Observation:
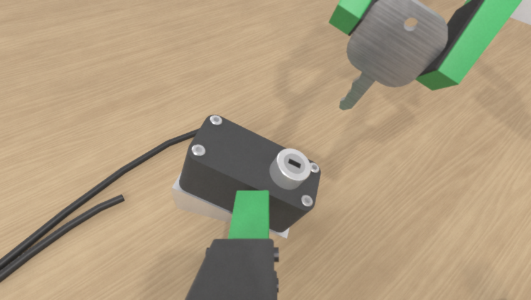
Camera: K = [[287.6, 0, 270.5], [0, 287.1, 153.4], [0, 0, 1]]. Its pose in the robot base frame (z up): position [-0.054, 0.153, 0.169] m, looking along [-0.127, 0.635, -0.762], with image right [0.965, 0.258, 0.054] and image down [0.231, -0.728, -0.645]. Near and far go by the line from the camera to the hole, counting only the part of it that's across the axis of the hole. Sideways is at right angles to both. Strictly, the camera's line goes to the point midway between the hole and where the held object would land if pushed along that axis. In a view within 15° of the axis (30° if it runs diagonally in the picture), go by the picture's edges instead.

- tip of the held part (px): (341, 107)
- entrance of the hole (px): (294, 163)
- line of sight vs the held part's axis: 56°
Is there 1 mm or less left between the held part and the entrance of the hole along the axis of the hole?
no
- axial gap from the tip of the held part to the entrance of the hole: 42 mm
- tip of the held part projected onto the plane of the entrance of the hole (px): (297, 159)
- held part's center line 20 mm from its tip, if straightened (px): (371, 72)
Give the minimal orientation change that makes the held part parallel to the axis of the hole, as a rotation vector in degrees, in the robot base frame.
[1, 1, 0]
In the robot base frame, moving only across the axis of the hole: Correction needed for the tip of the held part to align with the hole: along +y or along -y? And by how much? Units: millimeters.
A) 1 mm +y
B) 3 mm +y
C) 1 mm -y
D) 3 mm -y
D
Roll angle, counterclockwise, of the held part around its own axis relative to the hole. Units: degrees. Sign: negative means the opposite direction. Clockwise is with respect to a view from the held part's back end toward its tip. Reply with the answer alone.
-8
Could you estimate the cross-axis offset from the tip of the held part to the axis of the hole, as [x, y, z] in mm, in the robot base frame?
[-0.9, -3.5, 0.3]
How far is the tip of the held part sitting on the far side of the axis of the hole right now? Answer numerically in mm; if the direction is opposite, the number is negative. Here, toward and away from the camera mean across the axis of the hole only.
4
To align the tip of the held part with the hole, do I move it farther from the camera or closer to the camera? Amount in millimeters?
4 mm closer
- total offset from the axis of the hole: 4 mm
